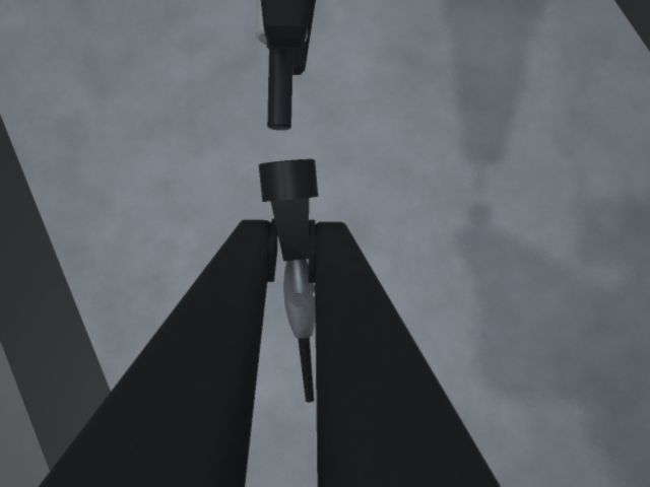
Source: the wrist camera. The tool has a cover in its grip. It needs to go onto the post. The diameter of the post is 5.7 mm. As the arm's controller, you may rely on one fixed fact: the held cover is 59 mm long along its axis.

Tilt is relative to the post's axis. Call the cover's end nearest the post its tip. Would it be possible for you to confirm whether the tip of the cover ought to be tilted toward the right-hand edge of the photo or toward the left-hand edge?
It ought to be tilted toward the right-hand edge.

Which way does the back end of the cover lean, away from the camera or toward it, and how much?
Away from the camera, 5 degrees.

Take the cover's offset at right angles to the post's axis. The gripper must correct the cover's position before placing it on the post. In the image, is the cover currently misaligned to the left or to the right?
To the right

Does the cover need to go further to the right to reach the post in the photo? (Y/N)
N
